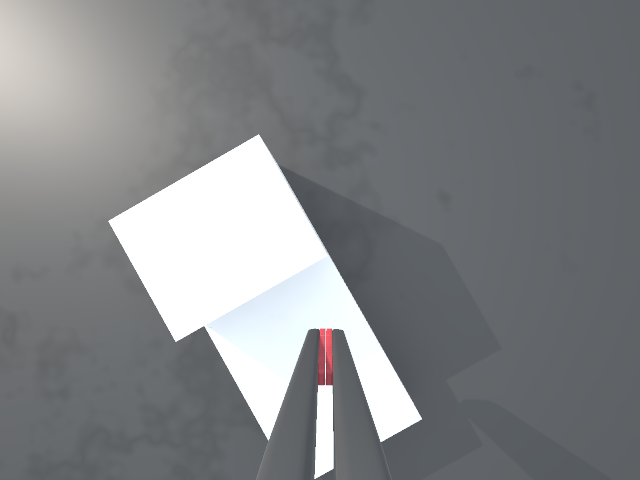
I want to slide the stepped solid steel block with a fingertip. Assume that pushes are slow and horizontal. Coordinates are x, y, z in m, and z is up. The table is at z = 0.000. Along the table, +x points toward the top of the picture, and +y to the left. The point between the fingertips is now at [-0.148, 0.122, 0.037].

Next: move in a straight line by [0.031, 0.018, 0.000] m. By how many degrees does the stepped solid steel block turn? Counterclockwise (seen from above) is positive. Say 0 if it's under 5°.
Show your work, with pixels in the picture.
The push goes from [325, 333] to [274, 242].
In the picture, it goes mostly up.
The center of mass is at [268, 292]. Projected to the push's height, it's at [257, 300].
The push's line passes right of the center of mass.
Pushing up, right of the center of mass, turns it counterclockwise.
Answer: 9
